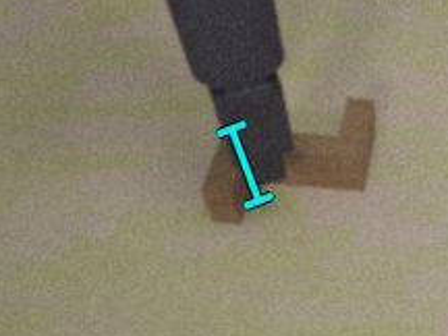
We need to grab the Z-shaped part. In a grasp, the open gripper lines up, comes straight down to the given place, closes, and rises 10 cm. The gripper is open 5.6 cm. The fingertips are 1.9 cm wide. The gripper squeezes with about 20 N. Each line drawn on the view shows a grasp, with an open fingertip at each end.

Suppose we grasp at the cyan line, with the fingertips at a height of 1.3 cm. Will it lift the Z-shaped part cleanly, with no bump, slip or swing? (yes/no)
yes
